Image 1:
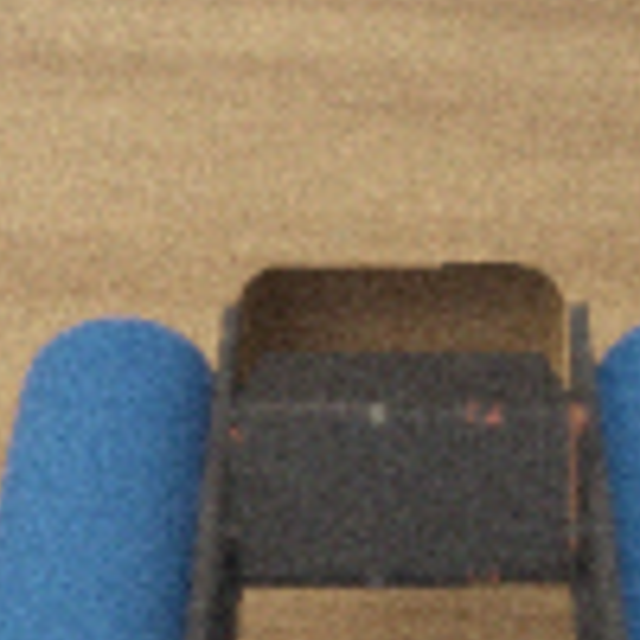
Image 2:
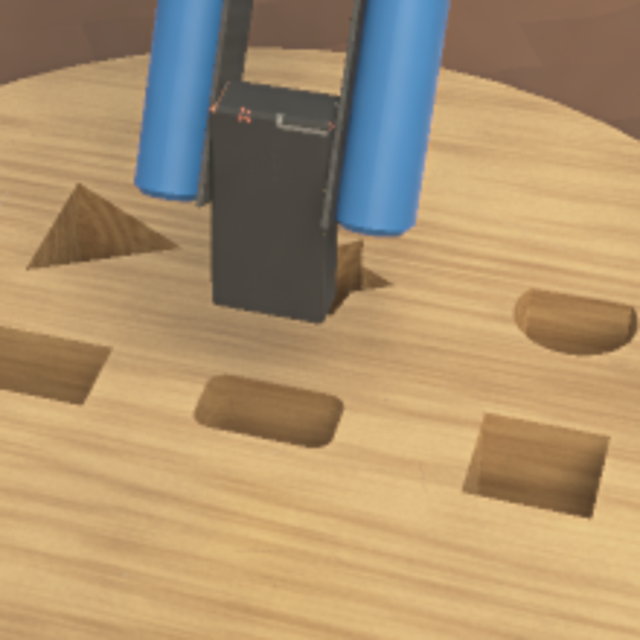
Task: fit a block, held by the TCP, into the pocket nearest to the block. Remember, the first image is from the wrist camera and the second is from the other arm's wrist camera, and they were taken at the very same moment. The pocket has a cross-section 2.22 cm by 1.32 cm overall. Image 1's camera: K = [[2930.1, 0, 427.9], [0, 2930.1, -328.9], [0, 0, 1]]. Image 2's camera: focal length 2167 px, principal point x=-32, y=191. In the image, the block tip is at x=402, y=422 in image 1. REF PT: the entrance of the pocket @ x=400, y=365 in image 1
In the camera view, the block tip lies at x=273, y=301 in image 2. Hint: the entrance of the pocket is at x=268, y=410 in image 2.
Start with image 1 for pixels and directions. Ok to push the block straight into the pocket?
Yes. It's lined up and straight, so guide it straight in.
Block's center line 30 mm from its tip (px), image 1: x=406, y=482
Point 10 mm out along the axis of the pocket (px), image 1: x=401, y=378
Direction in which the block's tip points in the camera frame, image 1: [-0.02, 0.15, 0.99]
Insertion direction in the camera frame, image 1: [-0.02, 0.15, 0.99]
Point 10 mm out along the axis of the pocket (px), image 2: x=269, y=361
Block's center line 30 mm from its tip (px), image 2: x=276, y=136
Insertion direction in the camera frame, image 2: [0.07, 0.82, 0.57]
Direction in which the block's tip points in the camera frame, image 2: [0.07, 0.82, 0.57]
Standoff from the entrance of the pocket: 20.4 mm
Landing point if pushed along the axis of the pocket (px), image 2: x=271, y=404
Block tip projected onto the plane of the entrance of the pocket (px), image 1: x=400, y=390
